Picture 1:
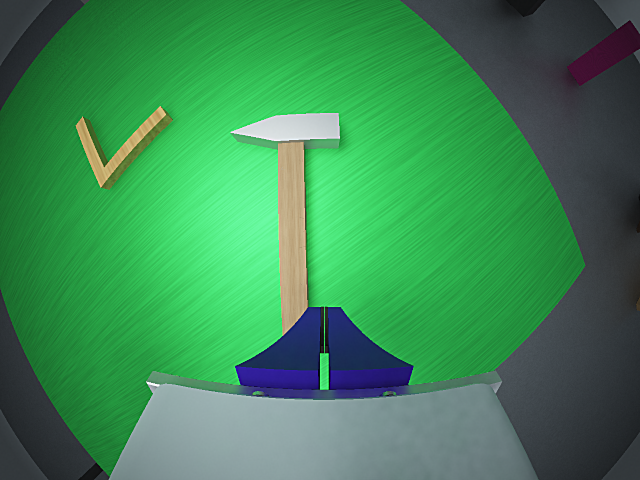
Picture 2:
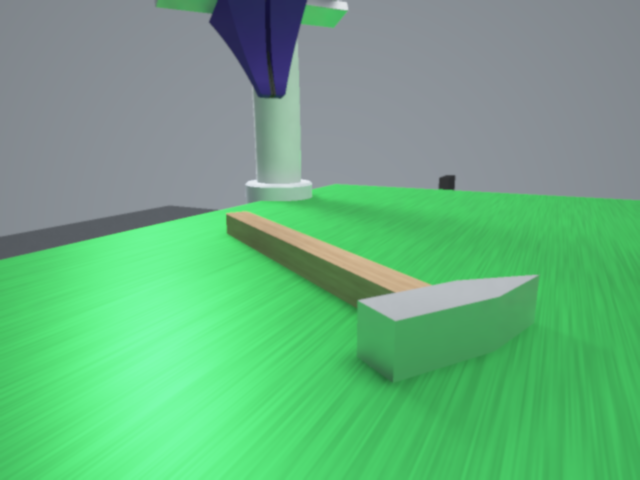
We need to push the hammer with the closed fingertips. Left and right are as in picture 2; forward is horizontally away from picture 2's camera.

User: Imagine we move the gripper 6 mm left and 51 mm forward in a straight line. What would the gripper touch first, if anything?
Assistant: Nothing
